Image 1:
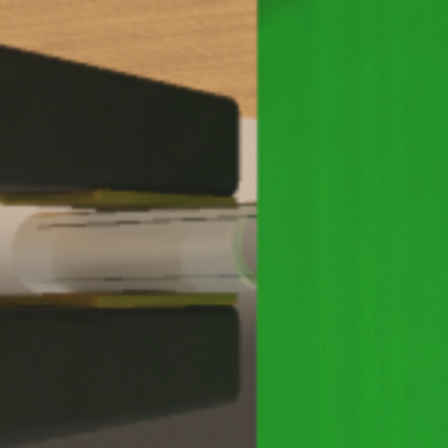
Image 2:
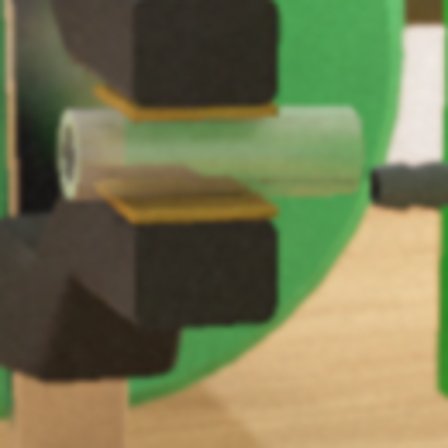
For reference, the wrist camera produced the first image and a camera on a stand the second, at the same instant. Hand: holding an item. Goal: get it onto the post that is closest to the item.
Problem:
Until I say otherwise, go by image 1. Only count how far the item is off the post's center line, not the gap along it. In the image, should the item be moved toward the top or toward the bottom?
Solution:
Top
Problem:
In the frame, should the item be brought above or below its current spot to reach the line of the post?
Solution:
Above
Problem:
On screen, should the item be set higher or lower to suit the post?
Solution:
higher
